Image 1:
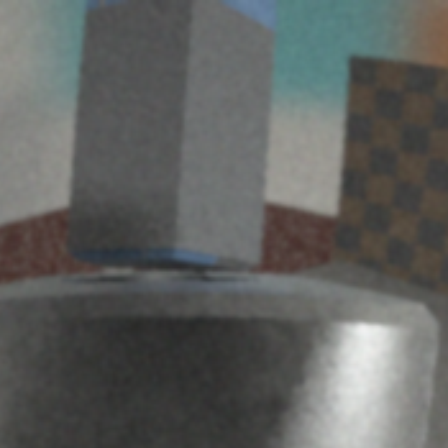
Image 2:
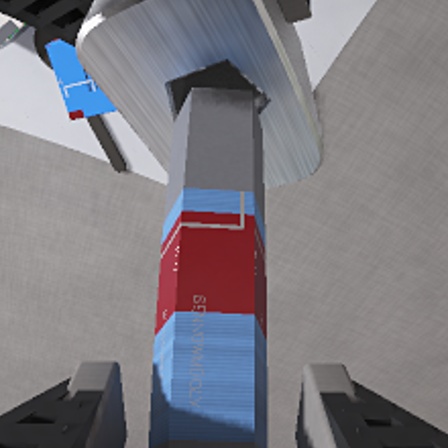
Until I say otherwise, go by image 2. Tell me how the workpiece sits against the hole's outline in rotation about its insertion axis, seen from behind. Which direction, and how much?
Clockwise, 28 degrees

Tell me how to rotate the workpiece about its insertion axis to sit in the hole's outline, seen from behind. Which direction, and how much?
Counterclockwise, 28 degrees

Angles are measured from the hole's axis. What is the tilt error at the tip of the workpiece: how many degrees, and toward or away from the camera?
6° toward the camera

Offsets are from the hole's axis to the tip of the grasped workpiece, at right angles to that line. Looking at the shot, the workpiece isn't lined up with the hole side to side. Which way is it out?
Right

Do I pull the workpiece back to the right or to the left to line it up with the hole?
left

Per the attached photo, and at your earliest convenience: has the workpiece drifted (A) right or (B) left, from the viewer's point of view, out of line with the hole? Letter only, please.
A

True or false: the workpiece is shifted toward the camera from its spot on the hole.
False

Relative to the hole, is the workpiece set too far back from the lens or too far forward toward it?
Too far back from the lens, 2 mm.

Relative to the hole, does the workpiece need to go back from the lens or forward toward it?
Forward toward the lens, 2 mm.
